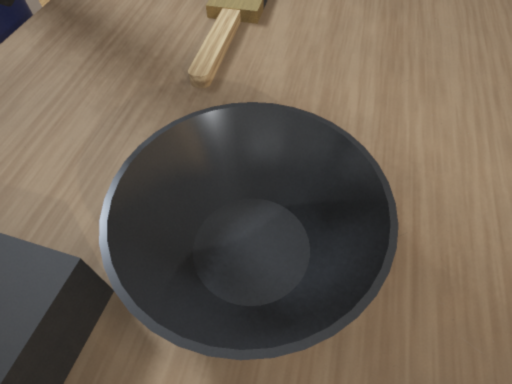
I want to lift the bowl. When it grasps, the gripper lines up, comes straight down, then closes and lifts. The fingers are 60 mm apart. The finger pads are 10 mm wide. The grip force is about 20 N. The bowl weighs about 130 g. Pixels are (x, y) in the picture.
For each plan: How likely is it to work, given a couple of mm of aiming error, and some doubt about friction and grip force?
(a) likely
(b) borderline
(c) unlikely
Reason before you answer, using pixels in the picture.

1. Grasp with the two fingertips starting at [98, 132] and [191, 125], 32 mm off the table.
Way in: clear.
Between the pads: nothing. They close 11 mm to the side of it.
Answer: c
